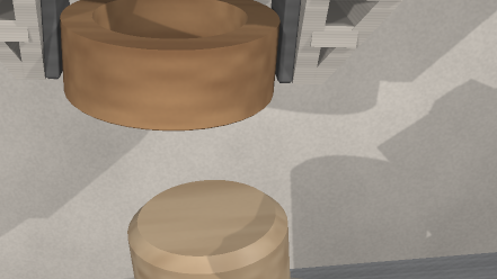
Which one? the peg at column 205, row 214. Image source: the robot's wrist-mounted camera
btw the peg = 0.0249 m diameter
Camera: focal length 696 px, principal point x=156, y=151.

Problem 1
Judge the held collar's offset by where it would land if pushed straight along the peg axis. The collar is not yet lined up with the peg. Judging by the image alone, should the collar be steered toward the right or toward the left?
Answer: Toward the right

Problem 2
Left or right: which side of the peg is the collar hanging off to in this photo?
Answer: left

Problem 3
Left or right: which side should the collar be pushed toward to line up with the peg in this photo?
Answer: right

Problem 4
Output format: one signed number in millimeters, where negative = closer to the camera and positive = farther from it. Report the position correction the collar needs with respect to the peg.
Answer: -20

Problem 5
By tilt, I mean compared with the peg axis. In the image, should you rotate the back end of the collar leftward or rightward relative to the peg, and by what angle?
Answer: Leftward, 7°

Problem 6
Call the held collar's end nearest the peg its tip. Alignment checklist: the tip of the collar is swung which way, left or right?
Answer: left
